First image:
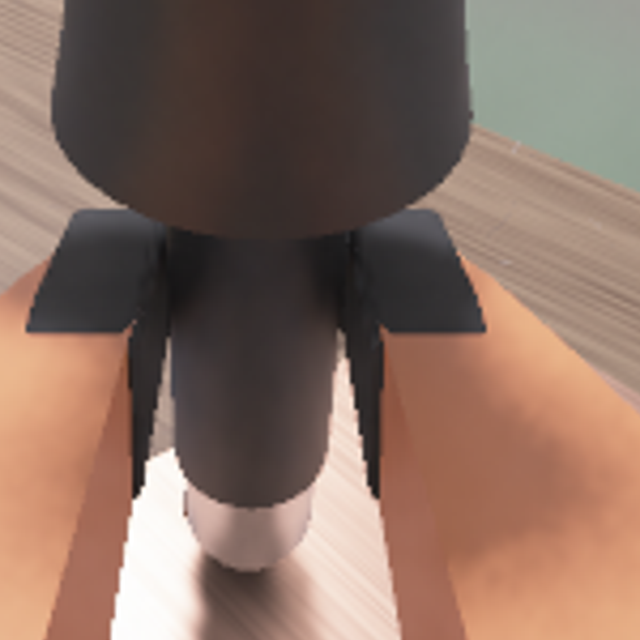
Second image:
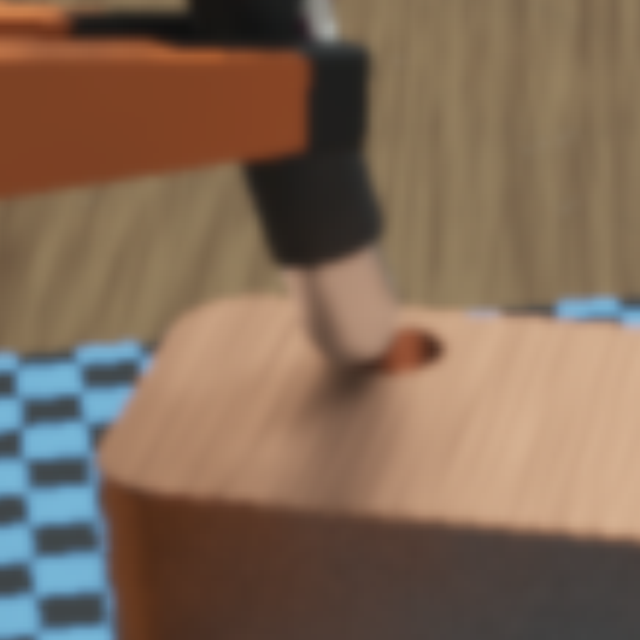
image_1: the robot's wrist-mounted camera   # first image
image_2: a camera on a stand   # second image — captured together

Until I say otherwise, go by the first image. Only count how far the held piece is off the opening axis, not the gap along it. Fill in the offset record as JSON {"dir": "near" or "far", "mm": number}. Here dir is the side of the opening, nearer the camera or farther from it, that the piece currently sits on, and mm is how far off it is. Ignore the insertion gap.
{"dir": "near", "mm": 5}
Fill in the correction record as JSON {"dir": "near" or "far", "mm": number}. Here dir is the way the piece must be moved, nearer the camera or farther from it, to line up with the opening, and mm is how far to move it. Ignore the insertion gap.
{"dir": "far", "mm": 5}
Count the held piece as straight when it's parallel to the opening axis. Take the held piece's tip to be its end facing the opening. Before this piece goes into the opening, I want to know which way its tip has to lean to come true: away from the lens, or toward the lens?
Toward the lens
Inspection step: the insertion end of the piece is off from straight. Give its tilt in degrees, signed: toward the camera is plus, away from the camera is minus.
-12.1°
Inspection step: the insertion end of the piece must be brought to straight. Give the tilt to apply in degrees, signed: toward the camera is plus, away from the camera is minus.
12.1°
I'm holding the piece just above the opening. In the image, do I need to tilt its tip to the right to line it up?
No
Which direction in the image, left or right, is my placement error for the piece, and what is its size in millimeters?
Right, 1 mm
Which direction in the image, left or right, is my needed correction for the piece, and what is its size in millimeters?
Left, 1 mm
